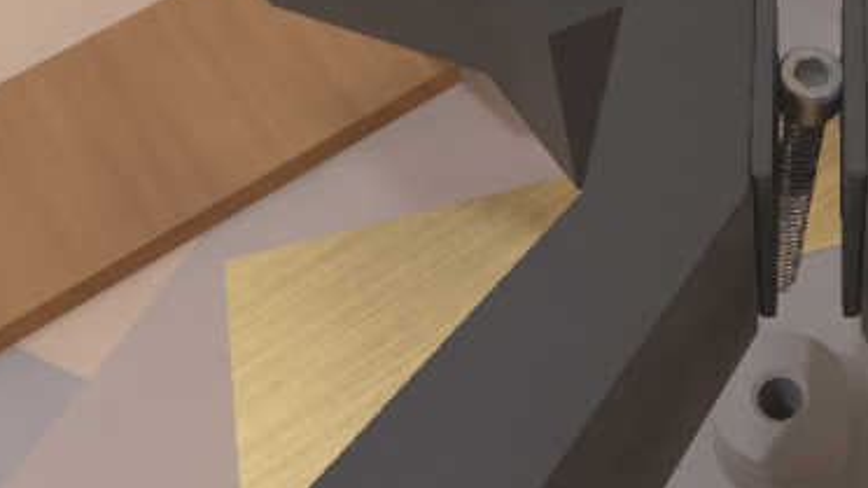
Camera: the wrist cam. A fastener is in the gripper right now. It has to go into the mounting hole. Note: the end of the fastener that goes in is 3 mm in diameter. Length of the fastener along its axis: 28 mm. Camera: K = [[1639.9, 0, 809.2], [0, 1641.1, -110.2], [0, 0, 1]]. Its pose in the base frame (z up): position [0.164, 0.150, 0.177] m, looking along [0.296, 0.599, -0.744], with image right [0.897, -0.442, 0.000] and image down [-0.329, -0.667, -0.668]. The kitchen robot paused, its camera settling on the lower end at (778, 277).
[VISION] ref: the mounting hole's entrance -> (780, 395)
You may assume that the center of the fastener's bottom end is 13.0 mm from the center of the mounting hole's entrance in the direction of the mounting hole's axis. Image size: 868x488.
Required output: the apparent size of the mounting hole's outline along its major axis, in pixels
46
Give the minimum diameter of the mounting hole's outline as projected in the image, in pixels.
43
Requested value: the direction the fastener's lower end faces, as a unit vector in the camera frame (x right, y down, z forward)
[-0.09, 0.66, 0.74]
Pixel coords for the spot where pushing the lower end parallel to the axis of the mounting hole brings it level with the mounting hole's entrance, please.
(780, 353)
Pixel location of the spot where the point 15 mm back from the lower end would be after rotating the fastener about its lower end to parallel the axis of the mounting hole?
(775, 173)
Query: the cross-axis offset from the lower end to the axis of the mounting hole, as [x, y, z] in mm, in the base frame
[-1.6, -3.3, 0.0]
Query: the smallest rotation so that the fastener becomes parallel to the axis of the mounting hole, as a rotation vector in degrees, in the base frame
[-3, -5, 0]
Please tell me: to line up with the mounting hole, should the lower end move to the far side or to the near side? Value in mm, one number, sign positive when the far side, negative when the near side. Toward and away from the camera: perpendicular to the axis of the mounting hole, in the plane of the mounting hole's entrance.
-3.7
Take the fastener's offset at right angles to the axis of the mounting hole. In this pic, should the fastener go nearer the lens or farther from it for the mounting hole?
Nearer
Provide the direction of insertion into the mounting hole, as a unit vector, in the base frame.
[0.00, 0.00, -1.00]
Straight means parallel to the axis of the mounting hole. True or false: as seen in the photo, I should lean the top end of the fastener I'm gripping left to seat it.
True
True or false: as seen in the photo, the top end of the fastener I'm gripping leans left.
False
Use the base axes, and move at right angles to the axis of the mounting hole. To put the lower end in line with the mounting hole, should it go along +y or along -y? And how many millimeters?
3.3 mm -y
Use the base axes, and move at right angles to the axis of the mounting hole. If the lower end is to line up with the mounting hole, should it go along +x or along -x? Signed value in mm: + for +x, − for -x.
-1.6
